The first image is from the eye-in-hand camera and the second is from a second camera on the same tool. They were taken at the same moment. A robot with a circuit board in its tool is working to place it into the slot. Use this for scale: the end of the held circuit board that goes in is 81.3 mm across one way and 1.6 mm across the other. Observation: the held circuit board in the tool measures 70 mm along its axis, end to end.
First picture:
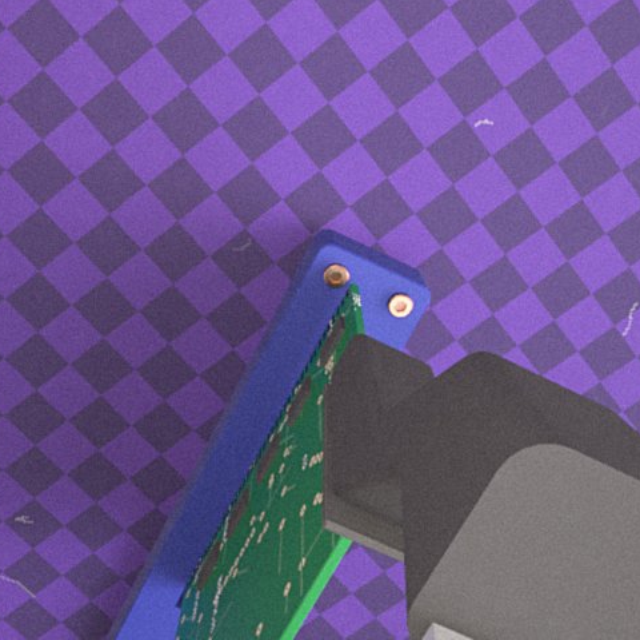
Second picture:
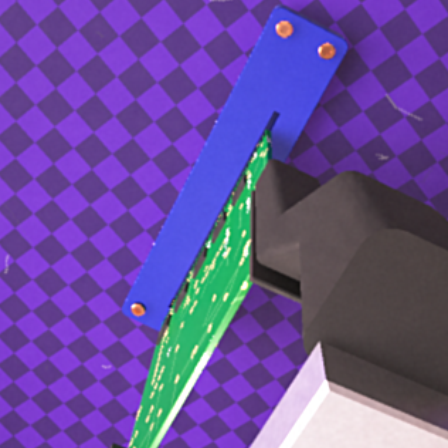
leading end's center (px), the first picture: (266, 444)
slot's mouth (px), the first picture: (256, 466)
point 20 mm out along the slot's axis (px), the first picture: (254, 524)
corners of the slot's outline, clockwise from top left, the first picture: (335, 310), (344, 314), (185, 605), (176, 602)
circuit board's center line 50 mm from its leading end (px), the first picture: (251, 611)
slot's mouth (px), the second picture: (220, 216)
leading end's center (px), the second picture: (213, 232)
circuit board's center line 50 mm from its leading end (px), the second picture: (196, 331)
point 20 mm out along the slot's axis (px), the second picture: (212, 246)
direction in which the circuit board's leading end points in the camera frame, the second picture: [0.02, -0.28, 0.96]
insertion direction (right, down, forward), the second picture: [0.07, -0.27, 0.96]
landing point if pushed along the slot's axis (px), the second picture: (213, 231)
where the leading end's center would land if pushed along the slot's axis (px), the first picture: (266, 443)
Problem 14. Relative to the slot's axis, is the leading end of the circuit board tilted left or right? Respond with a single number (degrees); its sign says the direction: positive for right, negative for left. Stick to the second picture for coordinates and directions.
-2.7
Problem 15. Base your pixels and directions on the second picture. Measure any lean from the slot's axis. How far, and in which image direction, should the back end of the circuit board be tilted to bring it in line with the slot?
2.7° to the left
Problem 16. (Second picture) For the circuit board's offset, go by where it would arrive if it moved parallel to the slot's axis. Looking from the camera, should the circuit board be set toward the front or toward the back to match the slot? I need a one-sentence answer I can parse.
It should be set toward the front.
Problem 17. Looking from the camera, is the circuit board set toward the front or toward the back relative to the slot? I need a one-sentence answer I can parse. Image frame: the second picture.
It is set toward the back.
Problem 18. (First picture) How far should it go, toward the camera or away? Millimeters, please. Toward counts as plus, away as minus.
-6 mm
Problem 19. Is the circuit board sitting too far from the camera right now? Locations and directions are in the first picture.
No
